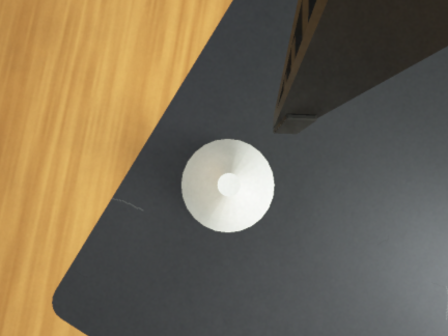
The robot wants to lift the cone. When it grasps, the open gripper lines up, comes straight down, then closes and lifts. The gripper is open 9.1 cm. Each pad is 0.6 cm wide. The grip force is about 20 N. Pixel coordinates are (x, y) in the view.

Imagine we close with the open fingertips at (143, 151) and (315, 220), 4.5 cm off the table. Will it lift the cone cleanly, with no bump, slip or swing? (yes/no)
yes
